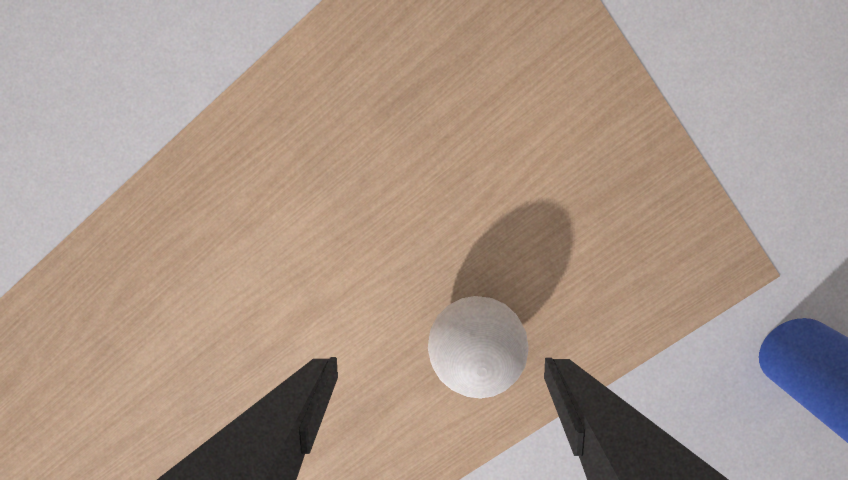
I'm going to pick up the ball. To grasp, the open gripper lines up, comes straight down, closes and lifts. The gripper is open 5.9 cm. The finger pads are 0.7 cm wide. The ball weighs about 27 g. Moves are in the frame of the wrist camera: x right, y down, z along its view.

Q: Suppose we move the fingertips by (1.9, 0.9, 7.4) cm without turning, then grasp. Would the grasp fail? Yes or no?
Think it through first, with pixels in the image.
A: Open fingertips: (410, 344) and (546, 344)
Their height above the table: 2.7 cm
Way in: clear.
The fingers overlap it by 1.8 cm from their tips.
Width at the pads: 4.2 cm
Once gripped, the pads press on it about 10° from head-on.
Weight: about 27 g
Center of mass: (477, 345), 0.3 cm horizontally from the middle of where it's gripped
The pads can hold that.
Answer: No

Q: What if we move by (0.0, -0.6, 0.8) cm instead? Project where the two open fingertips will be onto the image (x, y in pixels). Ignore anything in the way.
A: (342, 341) and (537, 341)

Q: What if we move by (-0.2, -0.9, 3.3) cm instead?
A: (347, 317) and (515, 317)

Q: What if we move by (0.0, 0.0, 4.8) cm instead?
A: (359, 334) and (513, 334)

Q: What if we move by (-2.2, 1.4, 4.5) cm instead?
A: (300, 372) and (455, 373)

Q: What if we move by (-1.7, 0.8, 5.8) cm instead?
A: (320, 348) and (466, 348)

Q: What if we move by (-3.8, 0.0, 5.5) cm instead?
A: (265, 331) and (413, 331)

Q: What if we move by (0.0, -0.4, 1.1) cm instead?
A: (344, 344) and (535, 344)
